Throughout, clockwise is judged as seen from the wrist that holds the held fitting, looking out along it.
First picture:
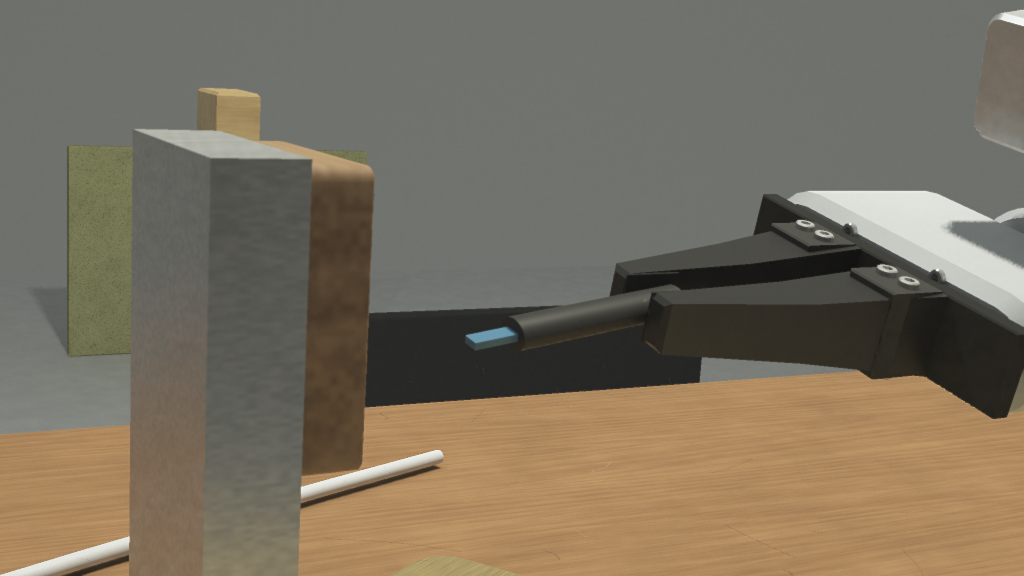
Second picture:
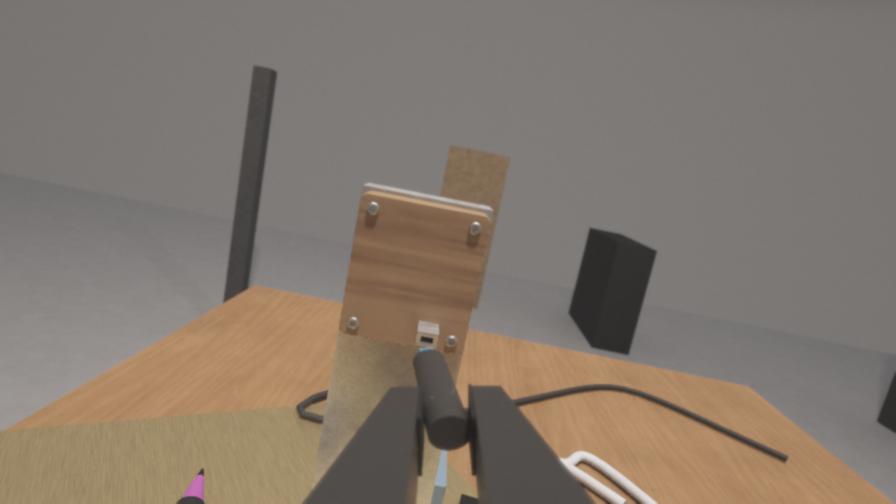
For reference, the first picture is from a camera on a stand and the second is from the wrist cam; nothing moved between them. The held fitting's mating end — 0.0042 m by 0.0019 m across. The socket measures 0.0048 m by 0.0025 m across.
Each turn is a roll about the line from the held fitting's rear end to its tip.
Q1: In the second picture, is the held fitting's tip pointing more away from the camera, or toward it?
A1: Away

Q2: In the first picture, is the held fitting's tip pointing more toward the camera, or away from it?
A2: Toward

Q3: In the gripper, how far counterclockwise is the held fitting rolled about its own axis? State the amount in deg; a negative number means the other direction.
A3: 0
